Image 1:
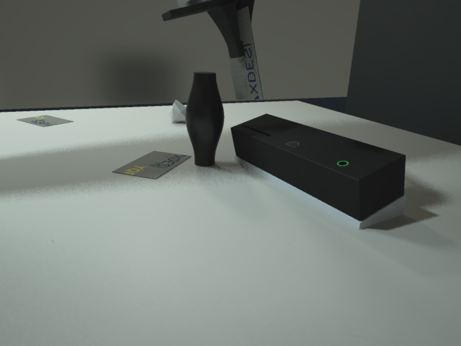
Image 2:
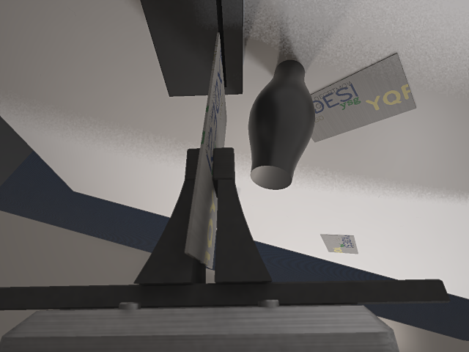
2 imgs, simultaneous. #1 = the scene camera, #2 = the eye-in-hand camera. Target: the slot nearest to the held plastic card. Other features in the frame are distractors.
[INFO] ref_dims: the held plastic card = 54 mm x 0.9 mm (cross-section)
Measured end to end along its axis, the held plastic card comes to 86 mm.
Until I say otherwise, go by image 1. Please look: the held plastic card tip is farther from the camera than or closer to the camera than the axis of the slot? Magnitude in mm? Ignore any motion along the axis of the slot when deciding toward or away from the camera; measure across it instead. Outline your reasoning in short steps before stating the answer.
Image 1: tip at (248, 99), slot at (255, 130)
Image 2: tip at (223, 84), slot at (221, 45)
Let g be the gap along the axis, d the offset away from image 1's camera, and s the offset to the right in image 1
s ≈ -1.6 mm
In image 1 it looks 33.2 mm out along the axis: 0.93 g + 0.36 d = 33.2
In image 2 it looks 17.1 mm out along the axis: 0.45 g + 0.81 d - 0.38 s = 17.1
Solving: g = 35.4 mm, d = 0.7 mm
So: 0.7 mm farther
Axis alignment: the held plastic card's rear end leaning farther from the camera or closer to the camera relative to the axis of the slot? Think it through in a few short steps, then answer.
If it were straight, the held plastic card would be seen about 74° from end-on
It's seen about 84° from end-on
Its rear end leans 84 - 74 = 10° farther from the camera, so its tip points closer to the camera
So: farther
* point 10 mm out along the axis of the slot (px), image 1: (254, 121)
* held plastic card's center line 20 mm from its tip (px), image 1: (245, 80)
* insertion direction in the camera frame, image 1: [0.19, 0.87, 0.45]
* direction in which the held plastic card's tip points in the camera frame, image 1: [0.19, 0.94, 0.29]
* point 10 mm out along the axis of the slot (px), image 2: (221, 55)
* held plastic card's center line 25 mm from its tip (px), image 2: (218, 123)
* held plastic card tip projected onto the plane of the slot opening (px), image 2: (223, 48)
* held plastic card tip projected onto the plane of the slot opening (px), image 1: (254, 130)
